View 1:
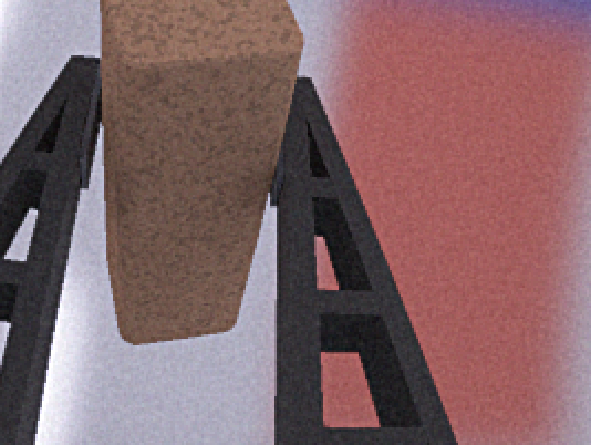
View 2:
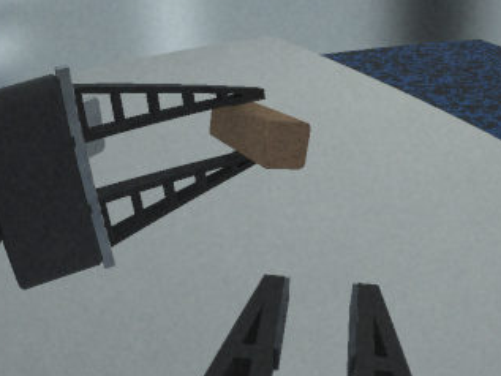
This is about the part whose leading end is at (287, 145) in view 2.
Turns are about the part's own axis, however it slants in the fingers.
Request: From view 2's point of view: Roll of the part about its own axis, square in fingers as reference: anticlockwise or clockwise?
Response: Clockwise
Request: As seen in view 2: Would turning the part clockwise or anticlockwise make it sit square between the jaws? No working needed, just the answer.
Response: Anticlockwise
